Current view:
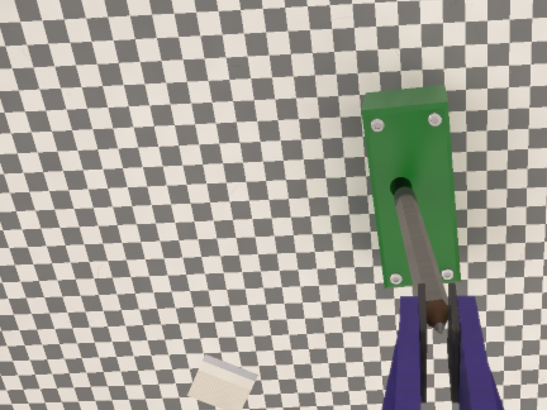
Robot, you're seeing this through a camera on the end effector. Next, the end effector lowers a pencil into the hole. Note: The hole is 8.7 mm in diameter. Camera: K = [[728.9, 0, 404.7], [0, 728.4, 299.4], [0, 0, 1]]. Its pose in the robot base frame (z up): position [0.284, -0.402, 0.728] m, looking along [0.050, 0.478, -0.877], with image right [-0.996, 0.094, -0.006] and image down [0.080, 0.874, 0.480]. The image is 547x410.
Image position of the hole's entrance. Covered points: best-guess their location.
(401, 187)
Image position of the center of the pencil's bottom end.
(404, 196)
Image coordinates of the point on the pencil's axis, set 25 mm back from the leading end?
(409, 216)
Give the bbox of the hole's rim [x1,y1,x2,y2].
[389, 176, 412, 198]
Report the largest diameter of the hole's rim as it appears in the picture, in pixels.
22
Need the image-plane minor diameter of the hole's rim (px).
21
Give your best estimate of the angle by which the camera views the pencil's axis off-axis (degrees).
17
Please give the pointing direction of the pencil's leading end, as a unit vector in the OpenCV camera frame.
[-0.08, -0.41, 0.91]
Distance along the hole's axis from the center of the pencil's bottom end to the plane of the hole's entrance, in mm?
6 mm
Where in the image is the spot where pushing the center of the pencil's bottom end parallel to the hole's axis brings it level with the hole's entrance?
(404, 191)
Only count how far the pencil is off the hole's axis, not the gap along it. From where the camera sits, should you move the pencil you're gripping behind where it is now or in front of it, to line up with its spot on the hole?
In front
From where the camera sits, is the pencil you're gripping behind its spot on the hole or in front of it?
Behind
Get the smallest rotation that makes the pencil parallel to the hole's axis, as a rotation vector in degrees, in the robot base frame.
[-4, 5, 0]
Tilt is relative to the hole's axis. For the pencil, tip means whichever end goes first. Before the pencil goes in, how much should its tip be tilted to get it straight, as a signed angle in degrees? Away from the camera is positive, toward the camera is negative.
-5°
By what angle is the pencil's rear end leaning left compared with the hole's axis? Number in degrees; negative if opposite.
-5
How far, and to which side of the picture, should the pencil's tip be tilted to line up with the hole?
5° to the right
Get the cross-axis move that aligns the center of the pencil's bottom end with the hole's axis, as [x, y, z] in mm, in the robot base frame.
[1.2, -1.6, 0.0]
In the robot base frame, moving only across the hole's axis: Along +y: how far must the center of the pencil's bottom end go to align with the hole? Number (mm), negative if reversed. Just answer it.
-2
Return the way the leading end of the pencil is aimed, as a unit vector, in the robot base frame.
[0.09, 0.07, -0.99]
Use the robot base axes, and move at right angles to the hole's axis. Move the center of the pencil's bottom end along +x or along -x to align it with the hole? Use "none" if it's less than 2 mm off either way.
none
